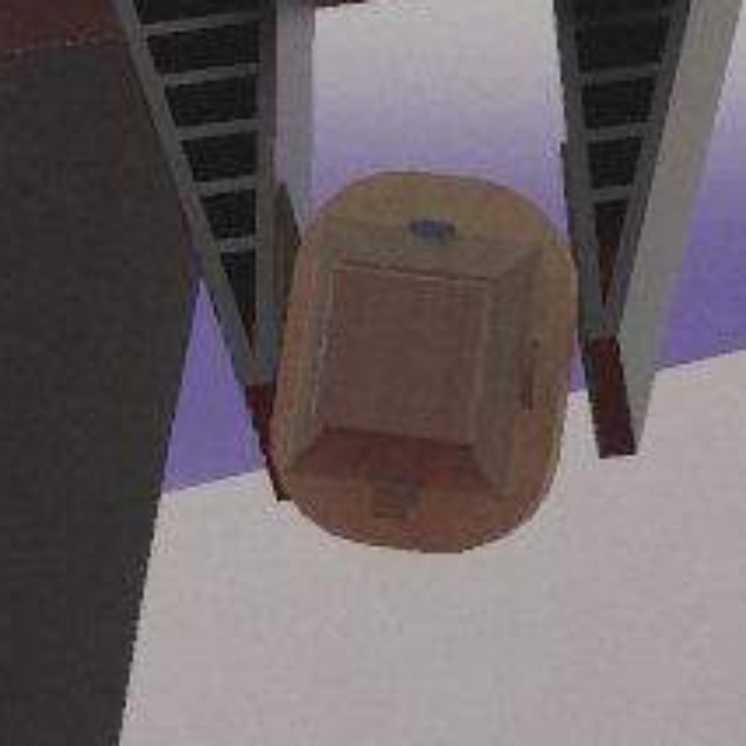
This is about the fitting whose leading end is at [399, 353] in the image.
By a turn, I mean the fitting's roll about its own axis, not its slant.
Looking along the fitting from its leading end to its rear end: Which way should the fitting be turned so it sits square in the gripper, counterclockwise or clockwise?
counterclockwise
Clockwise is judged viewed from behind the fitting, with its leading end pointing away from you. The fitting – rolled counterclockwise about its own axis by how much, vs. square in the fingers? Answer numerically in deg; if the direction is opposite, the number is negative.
15
